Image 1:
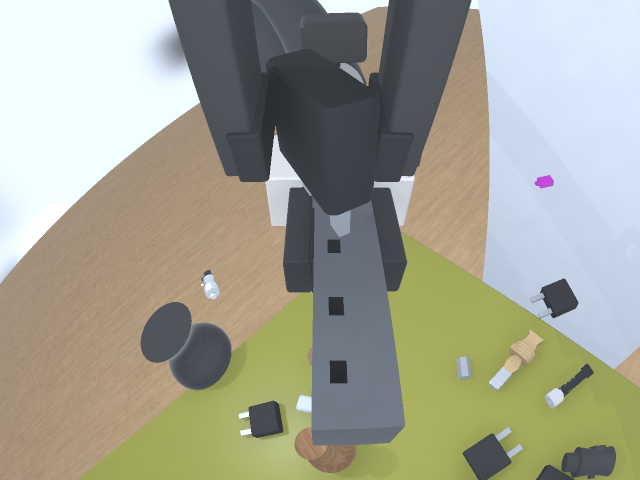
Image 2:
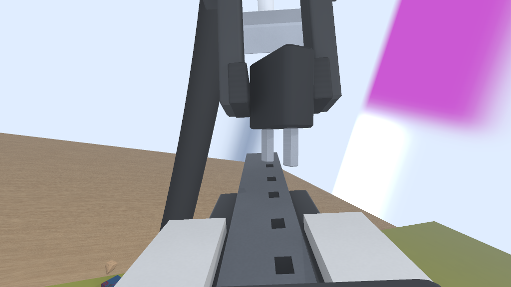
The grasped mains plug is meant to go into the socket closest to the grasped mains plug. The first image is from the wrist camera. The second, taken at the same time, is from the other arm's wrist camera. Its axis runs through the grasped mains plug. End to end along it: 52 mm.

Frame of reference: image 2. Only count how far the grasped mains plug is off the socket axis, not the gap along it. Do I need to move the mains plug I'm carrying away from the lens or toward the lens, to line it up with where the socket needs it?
I need to move it toward the lens.

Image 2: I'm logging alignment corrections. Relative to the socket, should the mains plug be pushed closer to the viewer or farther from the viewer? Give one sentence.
It should be pushed closer to the viewer.

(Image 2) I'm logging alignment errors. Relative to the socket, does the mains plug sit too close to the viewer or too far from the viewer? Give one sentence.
It sits too far from the viewer.

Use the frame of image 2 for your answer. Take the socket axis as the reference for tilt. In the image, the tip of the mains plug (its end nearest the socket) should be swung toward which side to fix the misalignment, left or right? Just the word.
right

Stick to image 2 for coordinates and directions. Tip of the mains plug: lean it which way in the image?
Right

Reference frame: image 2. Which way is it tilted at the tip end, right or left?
left

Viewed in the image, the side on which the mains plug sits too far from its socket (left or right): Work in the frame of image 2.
Right

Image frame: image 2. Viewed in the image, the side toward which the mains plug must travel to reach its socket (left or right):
Left

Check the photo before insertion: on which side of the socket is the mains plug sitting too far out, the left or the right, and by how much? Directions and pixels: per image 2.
The right, 3 mm

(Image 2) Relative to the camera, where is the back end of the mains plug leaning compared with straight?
Away from the camera

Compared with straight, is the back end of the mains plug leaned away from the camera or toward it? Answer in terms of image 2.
Away from the camera
